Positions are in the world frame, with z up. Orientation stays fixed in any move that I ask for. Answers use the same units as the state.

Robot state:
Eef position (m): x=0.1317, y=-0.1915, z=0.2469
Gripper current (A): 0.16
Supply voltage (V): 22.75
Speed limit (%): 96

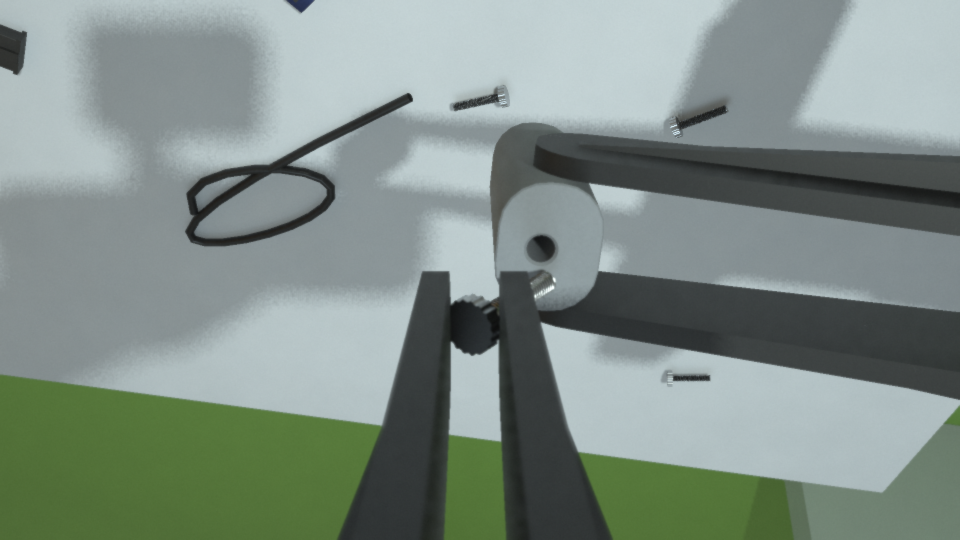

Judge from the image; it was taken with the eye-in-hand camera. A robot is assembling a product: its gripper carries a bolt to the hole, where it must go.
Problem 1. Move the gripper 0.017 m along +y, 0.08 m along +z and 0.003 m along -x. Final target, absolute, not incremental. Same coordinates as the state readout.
x=0.1287, y=-0.1745, z=0.3269
